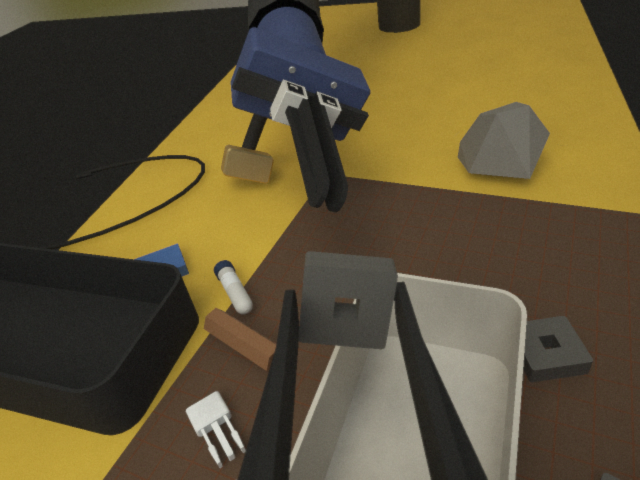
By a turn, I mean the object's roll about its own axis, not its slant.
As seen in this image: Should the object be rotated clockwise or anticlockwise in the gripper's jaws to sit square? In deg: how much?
10 degrees anticlockwise
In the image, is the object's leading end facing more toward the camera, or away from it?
away
